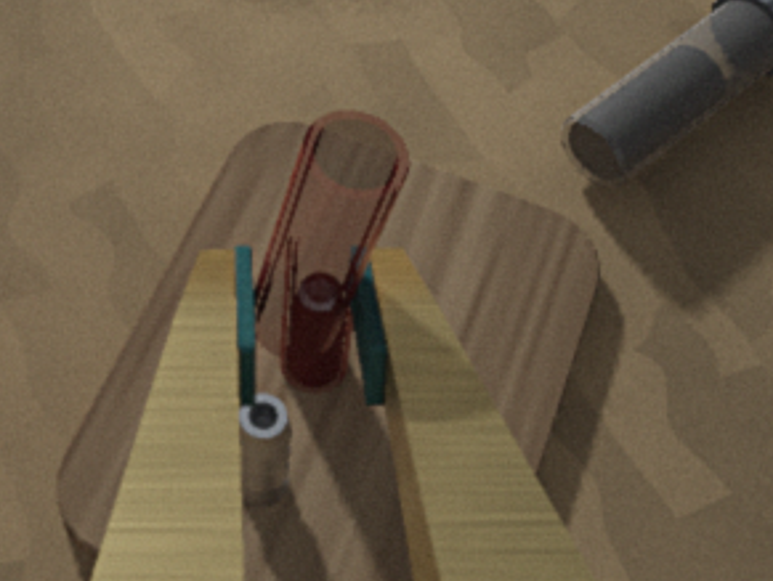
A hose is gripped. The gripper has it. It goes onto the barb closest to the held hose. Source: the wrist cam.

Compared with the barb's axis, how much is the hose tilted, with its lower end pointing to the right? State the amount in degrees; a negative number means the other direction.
-9
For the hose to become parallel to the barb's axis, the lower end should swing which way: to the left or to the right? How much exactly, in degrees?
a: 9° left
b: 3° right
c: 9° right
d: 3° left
c
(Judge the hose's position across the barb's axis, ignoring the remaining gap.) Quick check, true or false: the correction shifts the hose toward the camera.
False
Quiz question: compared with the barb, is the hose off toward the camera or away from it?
Toward it
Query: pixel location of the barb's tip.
(263, 415)
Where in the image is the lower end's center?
(292, 320)
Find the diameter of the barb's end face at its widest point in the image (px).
47
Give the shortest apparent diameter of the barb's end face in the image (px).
44
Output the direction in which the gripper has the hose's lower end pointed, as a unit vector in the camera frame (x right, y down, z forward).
[-0.14, 0.62, 0.78]
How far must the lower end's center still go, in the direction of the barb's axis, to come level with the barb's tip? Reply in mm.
32 mm
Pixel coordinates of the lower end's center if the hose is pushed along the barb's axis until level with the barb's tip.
(284, 428)
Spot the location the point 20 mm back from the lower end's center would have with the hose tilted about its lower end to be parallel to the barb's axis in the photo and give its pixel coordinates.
(298, 235)
